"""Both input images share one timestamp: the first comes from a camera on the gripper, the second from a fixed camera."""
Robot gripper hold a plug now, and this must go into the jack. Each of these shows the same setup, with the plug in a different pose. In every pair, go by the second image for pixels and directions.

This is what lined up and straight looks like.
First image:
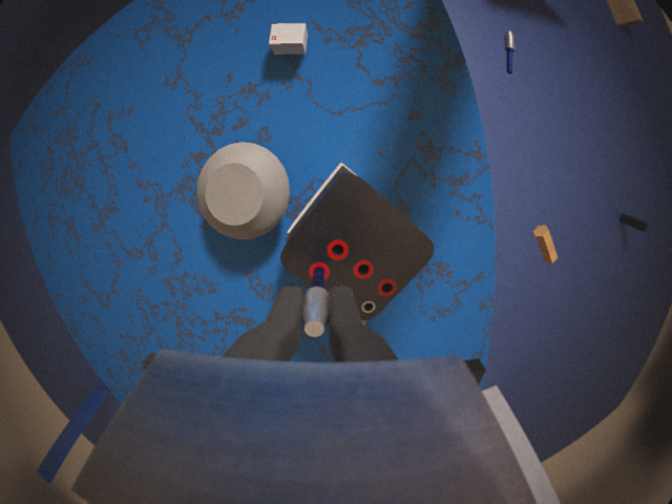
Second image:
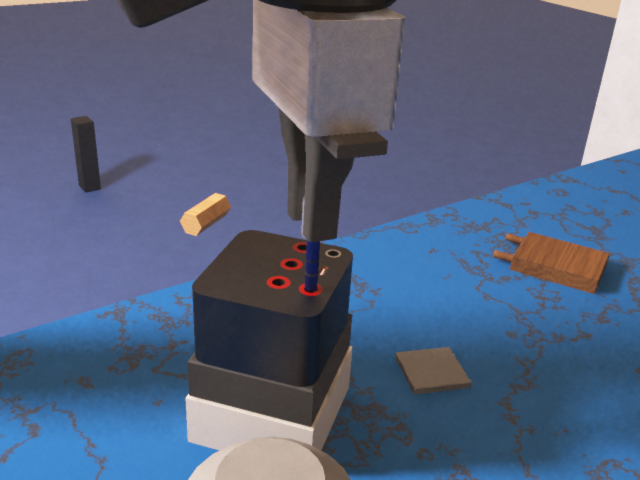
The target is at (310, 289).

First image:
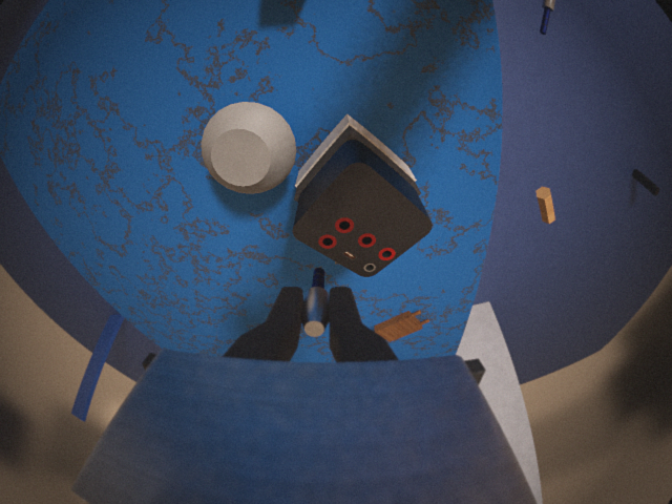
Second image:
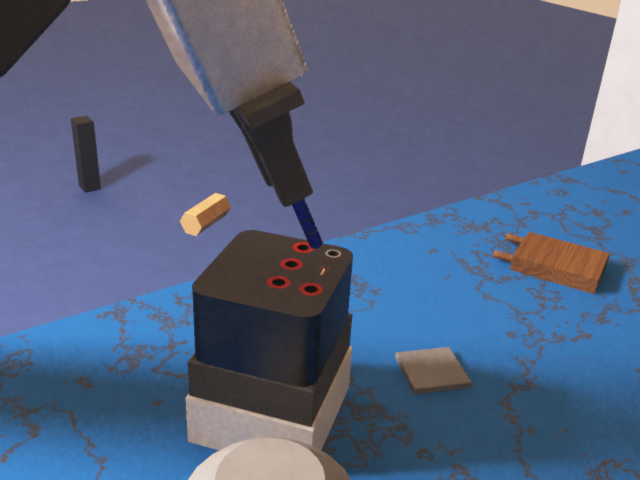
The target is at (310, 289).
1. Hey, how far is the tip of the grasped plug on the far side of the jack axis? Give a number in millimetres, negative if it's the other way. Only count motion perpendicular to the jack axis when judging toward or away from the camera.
-3.9
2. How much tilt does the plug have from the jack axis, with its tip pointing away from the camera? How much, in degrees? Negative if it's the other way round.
8
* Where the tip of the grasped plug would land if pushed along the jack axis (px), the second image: (314, 293)
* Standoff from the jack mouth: 26.5 mm

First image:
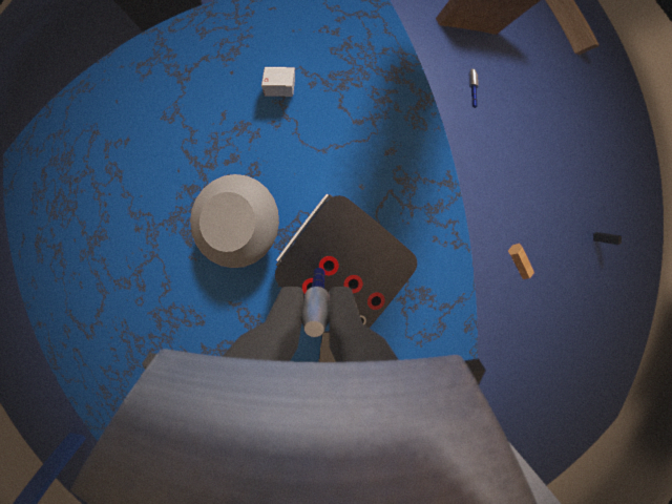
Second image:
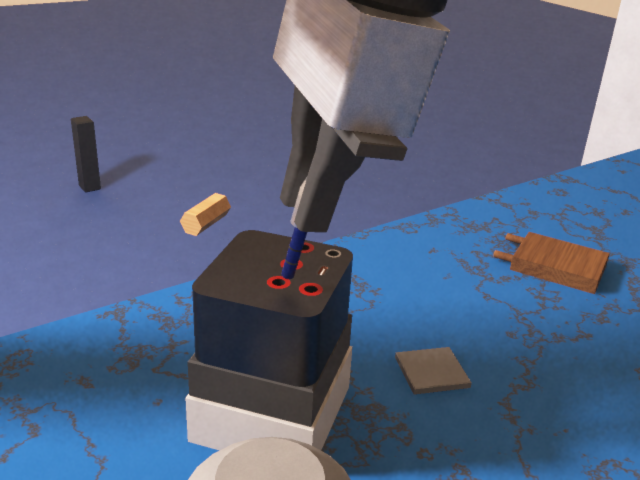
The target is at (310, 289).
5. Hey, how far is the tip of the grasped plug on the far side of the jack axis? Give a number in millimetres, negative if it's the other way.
0.2
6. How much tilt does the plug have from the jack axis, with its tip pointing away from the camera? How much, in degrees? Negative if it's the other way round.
1
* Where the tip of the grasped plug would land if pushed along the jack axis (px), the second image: (286, 288)
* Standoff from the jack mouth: 6.4 mm

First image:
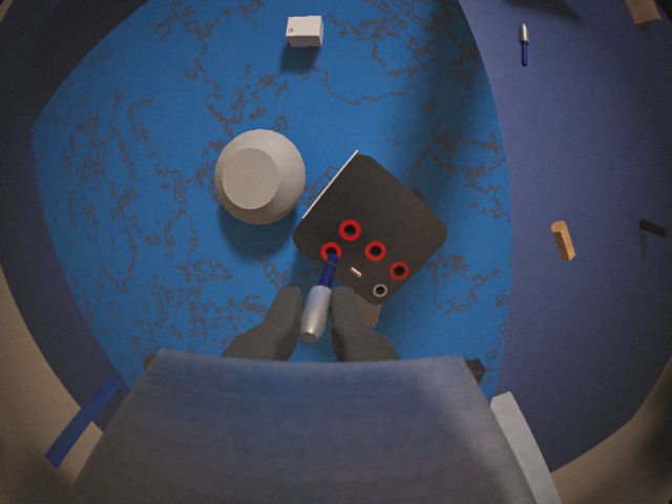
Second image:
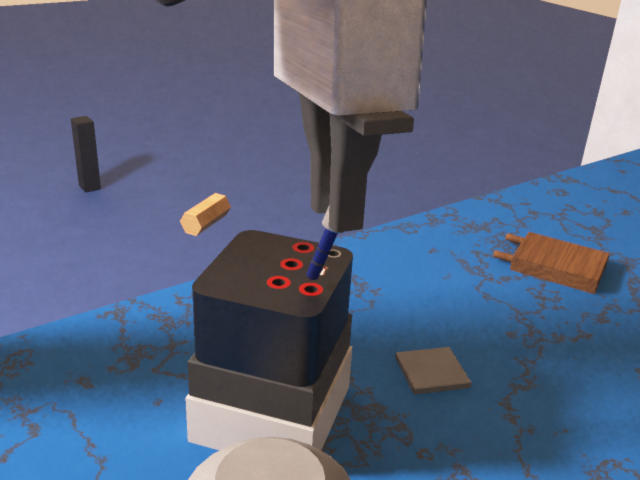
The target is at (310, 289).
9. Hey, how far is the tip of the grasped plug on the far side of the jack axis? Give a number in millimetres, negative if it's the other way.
1.9
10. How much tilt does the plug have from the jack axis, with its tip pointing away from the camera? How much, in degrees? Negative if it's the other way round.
0
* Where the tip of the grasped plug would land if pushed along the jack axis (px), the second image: (311, 287)
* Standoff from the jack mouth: 5.6 mm

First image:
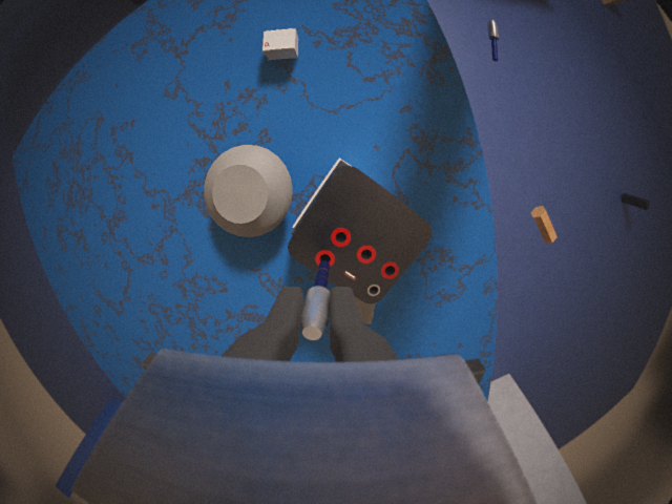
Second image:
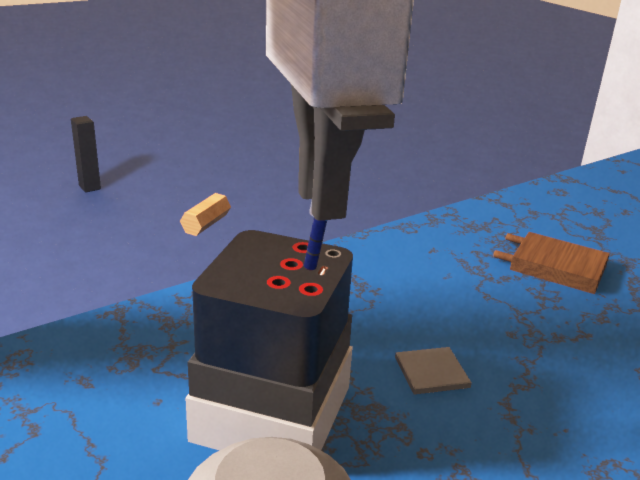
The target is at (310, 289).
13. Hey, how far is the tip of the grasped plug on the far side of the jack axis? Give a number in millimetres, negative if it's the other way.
-0.4
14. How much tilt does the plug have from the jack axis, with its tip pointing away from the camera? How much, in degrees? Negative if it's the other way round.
2
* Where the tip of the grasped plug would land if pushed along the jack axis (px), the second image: (308, 289)
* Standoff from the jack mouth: 12.3 mm
